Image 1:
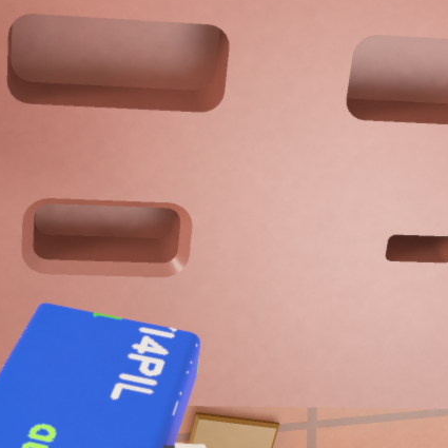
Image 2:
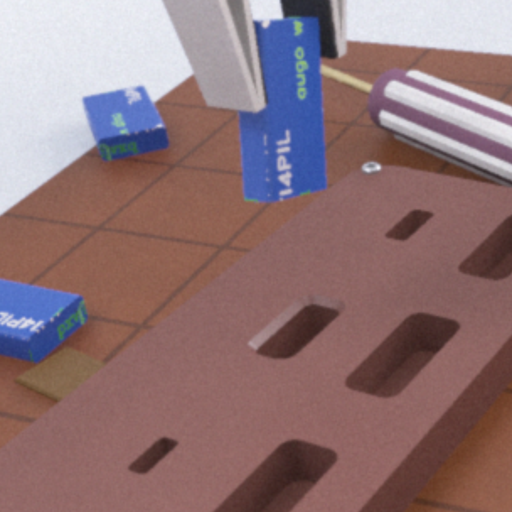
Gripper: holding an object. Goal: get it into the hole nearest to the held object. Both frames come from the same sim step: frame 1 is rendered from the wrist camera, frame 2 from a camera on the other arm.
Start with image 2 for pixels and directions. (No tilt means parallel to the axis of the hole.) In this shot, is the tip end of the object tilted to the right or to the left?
It's tilted to the left.
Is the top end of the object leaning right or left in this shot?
Right.
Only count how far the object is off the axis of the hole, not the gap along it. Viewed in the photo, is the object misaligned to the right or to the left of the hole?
Right
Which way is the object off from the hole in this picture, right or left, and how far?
Right, 2.1 mm
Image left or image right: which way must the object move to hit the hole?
Image left
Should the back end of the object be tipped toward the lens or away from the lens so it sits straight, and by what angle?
Toward the lens, 18.4°
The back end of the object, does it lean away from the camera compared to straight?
Yes
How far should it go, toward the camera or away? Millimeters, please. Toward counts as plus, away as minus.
-1.7 mm
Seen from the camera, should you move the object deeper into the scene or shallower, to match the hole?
Deeper
